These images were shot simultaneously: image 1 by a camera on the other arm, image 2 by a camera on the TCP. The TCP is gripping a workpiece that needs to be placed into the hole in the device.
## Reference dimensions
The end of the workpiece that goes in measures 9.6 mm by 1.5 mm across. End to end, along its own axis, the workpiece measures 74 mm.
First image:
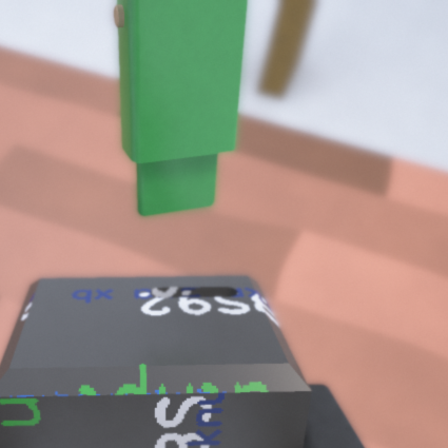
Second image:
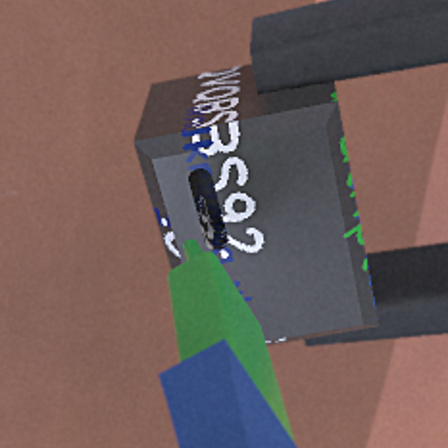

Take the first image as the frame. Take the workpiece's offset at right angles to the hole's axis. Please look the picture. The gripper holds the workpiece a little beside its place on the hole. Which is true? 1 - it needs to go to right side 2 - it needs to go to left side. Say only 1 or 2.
1
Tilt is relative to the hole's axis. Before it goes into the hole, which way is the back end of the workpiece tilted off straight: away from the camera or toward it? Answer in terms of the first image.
The back end is tilted 9° toward the camera.
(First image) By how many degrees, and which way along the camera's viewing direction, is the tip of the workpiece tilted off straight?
9° away from the camera
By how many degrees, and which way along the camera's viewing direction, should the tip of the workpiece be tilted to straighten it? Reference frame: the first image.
9° toward the camera
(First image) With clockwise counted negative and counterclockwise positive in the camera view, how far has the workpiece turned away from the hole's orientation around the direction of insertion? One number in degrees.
+16°
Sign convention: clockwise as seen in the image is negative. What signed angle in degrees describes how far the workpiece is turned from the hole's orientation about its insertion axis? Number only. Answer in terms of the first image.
16
